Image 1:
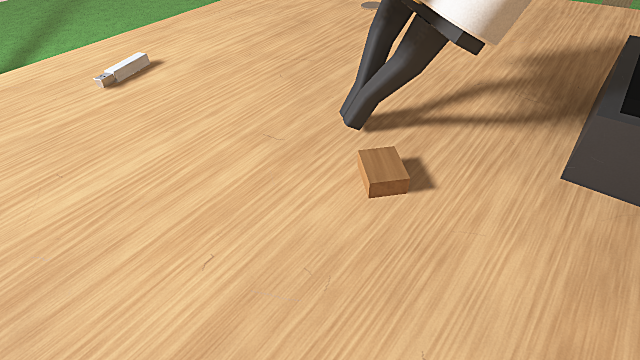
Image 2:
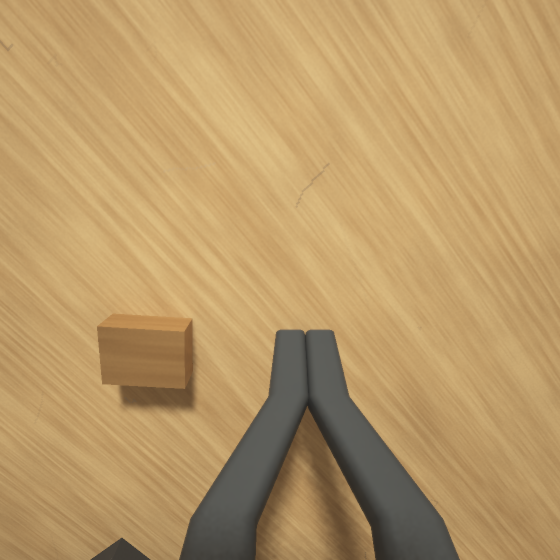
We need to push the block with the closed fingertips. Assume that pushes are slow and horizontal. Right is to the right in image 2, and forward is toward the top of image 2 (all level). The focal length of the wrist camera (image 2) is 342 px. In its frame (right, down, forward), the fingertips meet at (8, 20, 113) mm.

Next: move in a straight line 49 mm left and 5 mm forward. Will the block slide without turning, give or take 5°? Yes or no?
No
